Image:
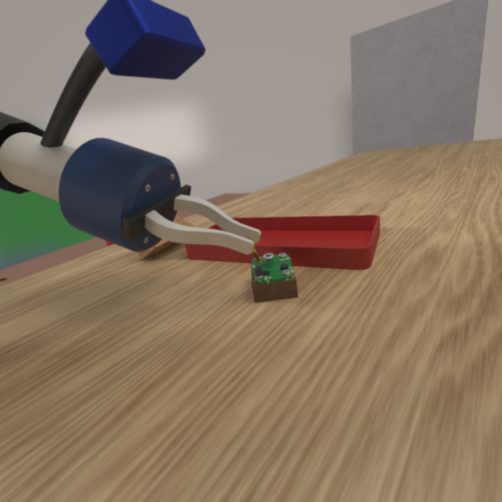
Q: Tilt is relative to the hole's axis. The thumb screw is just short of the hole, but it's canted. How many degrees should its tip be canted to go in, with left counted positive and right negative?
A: +17.7°
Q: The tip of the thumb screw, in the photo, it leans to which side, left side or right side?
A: right
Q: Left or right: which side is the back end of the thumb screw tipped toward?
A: Left
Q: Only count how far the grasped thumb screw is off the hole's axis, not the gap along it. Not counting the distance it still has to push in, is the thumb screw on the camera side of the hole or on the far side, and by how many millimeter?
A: On the camera side, 14.9 mm.
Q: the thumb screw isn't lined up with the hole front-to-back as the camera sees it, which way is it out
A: forward, toward the camera
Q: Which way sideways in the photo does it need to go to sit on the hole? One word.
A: right
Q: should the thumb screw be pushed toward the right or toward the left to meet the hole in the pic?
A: toward the right
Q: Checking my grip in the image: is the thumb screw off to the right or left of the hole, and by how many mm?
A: Left, 7.8 mm
